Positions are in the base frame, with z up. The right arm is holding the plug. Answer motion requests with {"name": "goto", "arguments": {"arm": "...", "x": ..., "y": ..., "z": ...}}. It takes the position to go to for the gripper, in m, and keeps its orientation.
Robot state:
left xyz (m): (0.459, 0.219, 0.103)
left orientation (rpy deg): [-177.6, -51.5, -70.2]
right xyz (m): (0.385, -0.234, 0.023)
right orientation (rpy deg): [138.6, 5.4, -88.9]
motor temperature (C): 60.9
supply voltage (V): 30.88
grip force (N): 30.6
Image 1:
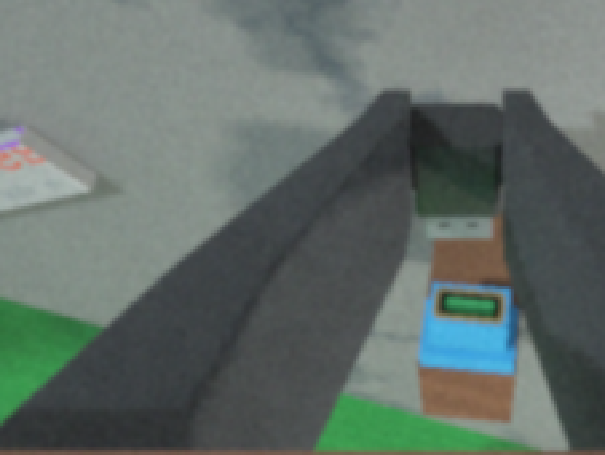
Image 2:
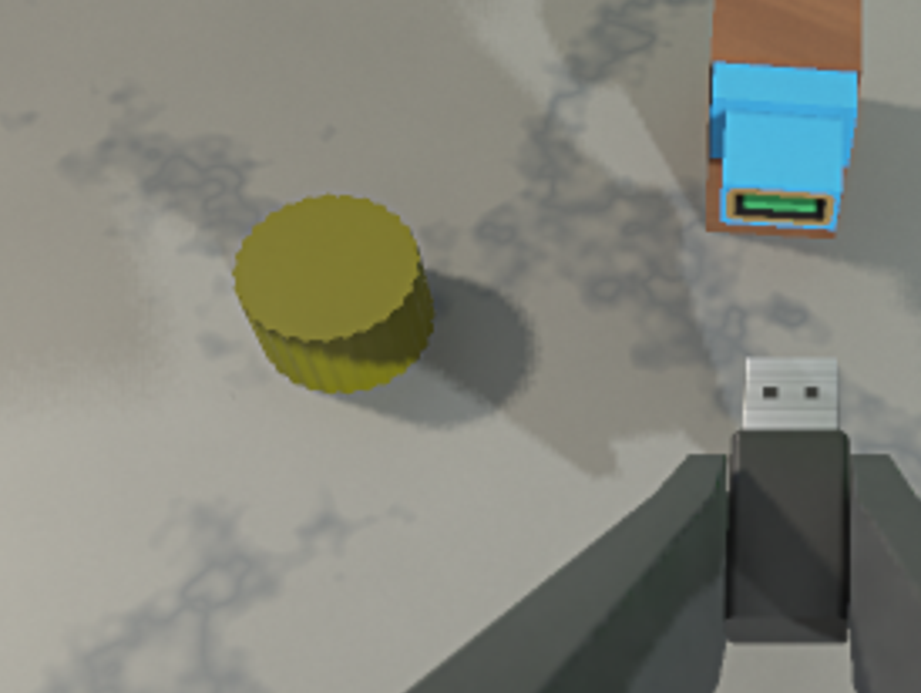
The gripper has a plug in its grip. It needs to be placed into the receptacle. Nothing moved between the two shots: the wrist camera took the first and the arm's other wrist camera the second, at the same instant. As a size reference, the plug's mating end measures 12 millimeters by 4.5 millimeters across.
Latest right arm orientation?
[138.6, 5.4, -88.9]

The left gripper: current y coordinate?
0.219
